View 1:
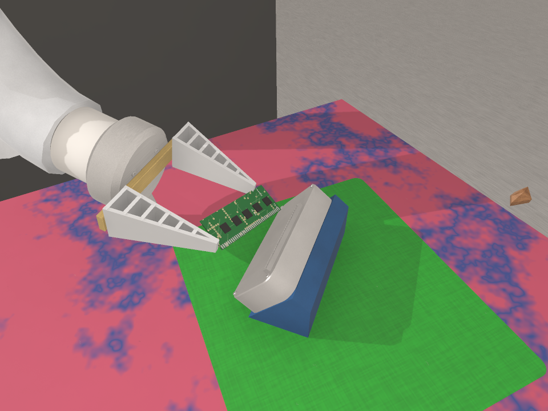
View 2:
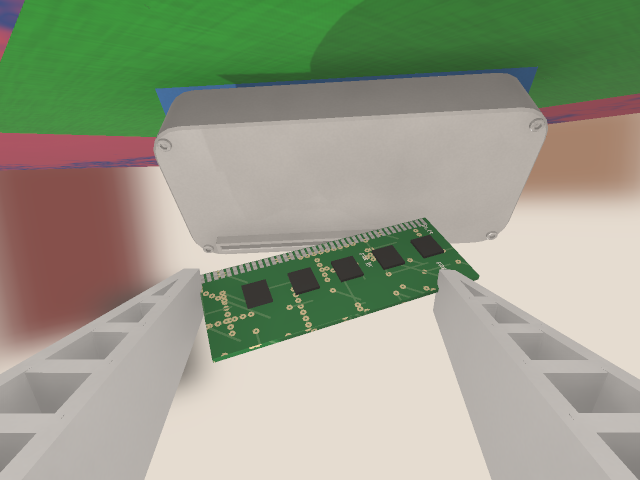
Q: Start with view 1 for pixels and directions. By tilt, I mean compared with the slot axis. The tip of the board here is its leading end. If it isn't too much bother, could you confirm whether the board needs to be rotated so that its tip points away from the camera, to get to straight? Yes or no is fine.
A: Yes

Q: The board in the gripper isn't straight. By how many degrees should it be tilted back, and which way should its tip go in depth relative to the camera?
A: 18°, tip away from the camera

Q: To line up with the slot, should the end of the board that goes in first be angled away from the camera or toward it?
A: away

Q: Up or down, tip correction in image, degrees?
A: Up 11°

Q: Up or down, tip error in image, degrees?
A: Down 11°

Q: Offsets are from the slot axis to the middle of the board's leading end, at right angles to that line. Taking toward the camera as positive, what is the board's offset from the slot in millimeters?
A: -16.4 mm

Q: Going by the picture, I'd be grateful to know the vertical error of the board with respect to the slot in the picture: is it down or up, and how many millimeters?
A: Down, 12.9 mm

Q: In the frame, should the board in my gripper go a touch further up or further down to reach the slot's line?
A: up

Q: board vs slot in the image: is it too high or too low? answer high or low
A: low
